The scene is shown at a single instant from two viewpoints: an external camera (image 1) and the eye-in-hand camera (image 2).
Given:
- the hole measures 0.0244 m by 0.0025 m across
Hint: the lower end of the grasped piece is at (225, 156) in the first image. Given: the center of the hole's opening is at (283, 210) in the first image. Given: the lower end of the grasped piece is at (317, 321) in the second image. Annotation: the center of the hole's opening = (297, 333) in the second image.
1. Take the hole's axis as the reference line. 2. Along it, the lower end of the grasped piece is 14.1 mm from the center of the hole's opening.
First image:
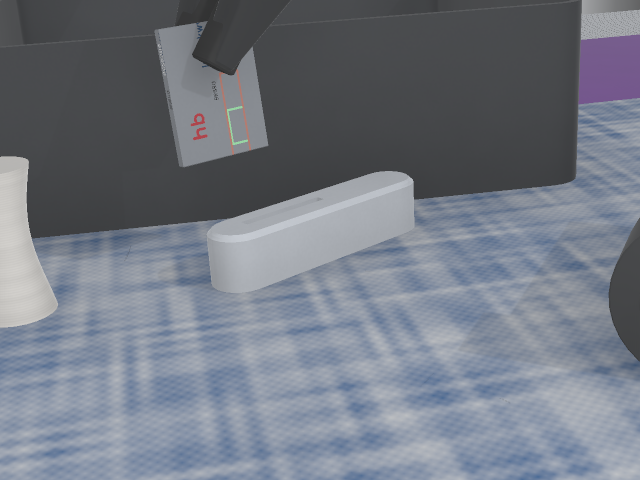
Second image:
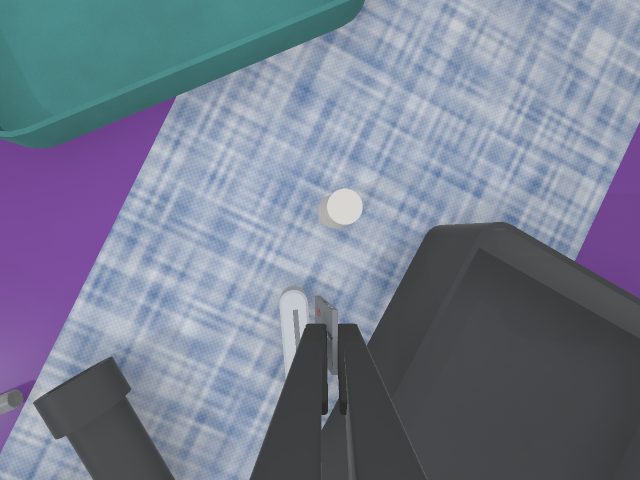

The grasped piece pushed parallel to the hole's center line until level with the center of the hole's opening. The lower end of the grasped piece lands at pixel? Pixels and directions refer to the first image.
(230, 211)

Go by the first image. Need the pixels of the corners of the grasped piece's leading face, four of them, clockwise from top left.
(179, 167), (263, 145), (268, 146), (183, 167)

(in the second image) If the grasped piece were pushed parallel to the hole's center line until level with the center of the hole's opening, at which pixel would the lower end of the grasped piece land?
(315, 313)

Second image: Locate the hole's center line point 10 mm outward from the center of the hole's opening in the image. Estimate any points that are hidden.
(297, 340)

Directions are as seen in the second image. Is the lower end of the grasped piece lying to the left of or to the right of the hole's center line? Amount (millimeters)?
right, 10 mm

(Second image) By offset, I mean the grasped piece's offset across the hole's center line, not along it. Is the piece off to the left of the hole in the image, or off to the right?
It's off to the right.

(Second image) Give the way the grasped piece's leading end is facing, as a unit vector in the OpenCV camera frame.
[-0.21, -0.01, 0.98]

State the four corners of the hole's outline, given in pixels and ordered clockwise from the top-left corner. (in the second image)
(292, 309), (297, 309), (301, 357), (296, 358)

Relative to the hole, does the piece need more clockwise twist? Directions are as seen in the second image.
No.

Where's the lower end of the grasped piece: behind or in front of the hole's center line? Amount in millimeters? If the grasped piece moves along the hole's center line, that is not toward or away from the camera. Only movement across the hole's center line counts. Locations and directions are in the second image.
in front, 8 mm

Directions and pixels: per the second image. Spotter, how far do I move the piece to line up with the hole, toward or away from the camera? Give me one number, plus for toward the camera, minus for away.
-8 mm

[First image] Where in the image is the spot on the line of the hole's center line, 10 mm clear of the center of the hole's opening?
(280, 171)

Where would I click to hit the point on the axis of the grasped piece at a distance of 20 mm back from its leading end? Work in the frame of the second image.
(327, 333)

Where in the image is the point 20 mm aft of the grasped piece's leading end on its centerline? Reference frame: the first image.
(210, 73)

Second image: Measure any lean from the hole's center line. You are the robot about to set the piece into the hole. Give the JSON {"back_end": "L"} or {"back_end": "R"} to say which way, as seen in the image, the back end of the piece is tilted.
{"back_end": "R"}

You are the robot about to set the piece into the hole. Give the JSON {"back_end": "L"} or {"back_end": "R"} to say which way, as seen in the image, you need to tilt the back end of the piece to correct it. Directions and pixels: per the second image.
{"back_end": "L"}

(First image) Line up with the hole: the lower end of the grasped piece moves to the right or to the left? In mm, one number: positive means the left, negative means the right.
-13
